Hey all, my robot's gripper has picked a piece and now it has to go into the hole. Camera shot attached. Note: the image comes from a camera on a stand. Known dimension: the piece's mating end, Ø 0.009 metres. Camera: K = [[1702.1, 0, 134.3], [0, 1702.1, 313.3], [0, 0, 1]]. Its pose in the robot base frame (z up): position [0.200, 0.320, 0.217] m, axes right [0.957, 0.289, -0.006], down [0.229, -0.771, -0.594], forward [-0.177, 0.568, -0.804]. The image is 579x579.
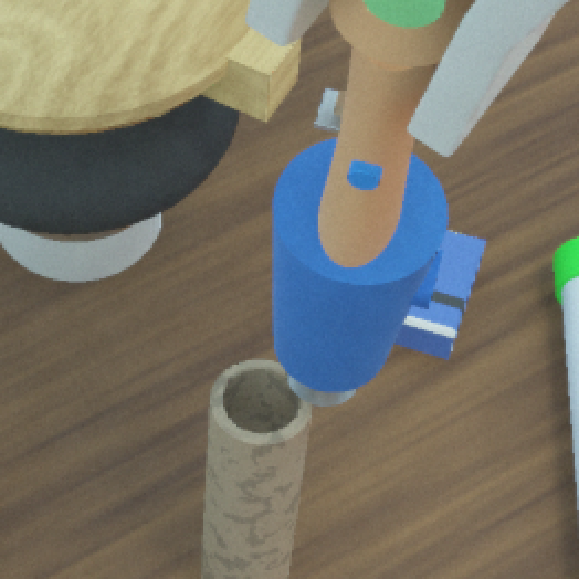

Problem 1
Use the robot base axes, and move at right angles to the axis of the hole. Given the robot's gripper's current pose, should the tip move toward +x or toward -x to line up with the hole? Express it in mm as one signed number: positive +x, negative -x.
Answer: -6.4

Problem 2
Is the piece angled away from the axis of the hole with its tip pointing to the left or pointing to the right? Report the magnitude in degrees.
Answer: 2 degrees left

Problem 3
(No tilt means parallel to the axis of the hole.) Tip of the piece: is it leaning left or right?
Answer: Left.

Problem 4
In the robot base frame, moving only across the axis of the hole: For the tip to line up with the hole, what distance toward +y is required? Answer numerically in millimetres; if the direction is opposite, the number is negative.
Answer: -5.2

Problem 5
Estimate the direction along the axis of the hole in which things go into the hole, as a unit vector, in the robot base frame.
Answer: [0.00, 0.00, -1.00]

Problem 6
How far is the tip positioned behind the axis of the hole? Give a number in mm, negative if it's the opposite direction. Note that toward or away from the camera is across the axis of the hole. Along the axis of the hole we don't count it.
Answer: 4.3

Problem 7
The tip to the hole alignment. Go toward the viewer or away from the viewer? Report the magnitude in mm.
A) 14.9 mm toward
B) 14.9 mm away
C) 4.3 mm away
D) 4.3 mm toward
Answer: D

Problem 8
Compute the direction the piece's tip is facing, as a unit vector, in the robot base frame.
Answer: [-0.05, 0.13, -0.99]

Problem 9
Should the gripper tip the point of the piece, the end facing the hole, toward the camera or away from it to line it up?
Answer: Toward the camera

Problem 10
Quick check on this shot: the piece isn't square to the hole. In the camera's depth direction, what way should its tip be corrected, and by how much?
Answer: Toward the camera, 8°
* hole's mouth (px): [261, 399]
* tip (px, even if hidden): [323, 374]
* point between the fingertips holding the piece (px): [388, 40]
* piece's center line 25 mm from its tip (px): [346, 272]
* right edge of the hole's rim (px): [299, 404]
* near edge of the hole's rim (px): [257, 431]
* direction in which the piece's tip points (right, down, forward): [0.00, 0.47, 0.88]

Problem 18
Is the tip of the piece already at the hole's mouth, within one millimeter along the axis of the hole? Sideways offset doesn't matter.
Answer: yes
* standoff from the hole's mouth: 0.8 mm
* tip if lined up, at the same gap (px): [261, 396]
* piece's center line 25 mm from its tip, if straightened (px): [342, 245]
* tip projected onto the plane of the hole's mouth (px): [322, 377]
